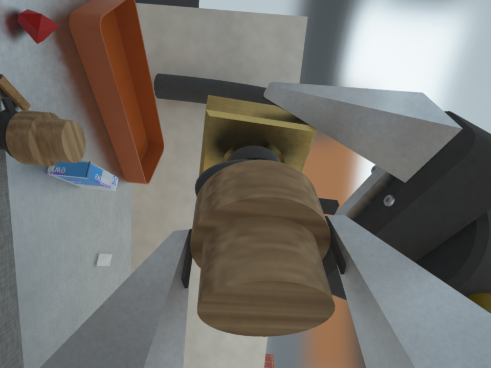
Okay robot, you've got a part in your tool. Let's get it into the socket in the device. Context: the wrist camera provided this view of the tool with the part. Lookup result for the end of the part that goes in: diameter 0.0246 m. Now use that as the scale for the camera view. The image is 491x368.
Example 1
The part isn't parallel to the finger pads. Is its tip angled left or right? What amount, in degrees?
0°
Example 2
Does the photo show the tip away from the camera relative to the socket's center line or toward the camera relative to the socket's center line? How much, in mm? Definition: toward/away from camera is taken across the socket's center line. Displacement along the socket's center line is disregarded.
0.5 mm toward
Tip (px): [252, 169]
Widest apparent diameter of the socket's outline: 64 px
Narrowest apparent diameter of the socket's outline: 52 px
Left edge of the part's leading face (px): [225, 171]
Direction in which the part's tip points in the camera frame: [-0.04, -0.63, 0.77]
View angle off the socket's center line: 36°
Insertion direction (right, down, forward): [-0.04, -0.62, 0.78]
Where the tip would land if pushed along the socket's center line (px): [252, 167]
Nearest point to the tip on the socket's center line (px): [253, 170]
